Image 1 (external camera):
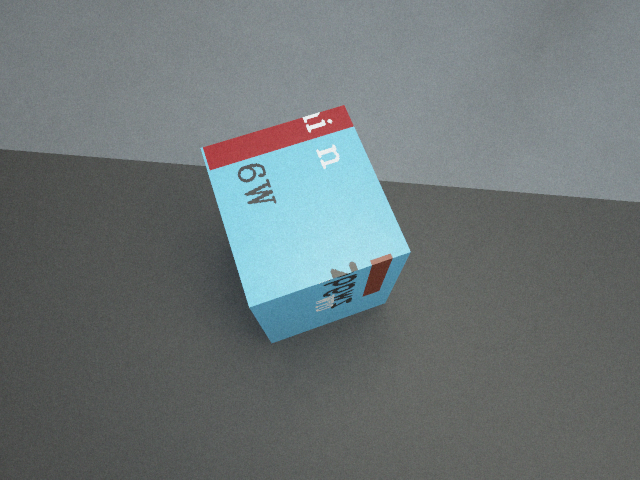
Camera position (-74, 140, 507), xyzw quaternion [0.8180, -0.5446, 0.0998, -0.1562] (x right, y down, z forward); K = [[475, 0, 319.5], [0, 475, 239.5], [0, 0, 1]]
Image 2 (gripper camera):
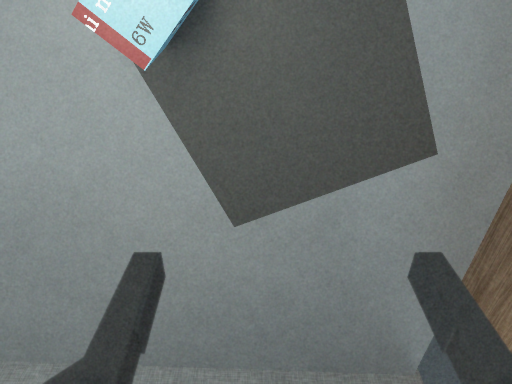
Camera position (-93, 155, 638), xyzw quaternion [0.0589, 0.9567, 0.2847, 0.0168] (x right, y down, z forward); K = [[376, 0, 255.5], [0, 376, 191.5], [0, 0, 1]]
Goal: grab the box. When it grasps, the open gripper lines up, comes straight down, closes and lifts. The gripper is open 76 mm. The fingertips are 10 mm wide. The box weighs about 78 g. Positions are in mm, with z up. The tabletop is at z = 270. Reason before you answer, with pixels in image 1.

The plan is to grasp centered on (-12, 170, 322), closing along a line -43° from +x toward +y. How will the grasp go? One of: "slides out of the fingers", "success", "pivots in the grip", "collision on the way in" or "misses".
Open fingertips: (226, 283) and (394, 213)
Their height above the table: 52 mm
Way in: clear.
The fingers overlap it by 25 mm from their tips.
Width at the pads: 60 mm
Once gripped, the pads press on it about 5° from head-on.
Weight: about 78 g
Center of mass: (304, 235), 11 mm horizontally from the middle of where it's gripped
The pads can hold that.
Answer: success
